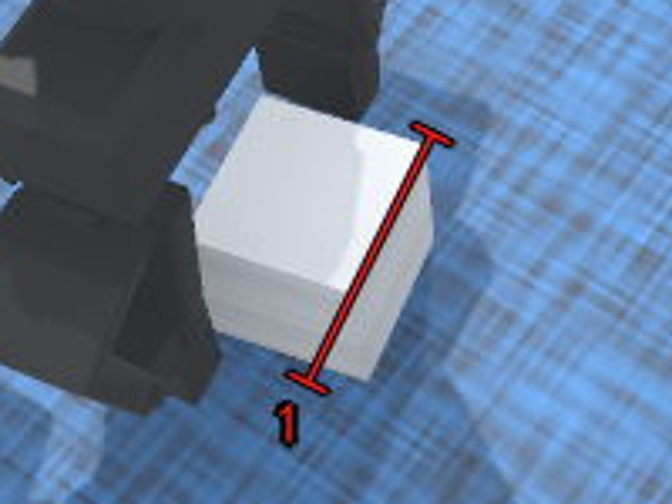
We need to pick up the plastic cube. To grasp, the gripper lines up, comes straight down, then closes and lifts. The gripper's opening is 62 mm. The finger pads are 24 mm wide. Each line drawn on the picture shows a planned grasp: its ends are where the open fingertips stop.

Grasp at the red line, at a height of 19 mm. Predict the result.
It's held firmly, and lifts cleanly.
